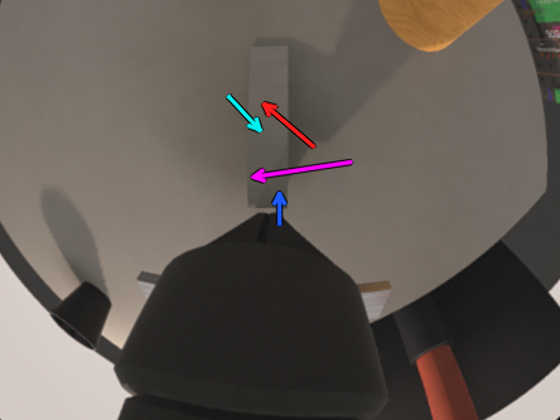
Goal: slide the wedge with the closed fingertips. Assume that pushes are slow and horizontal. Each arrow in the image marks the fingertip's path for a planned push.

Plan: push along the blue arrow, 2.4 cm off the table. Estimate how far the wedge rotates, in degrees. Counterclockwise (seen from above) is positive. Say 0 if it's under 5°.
0
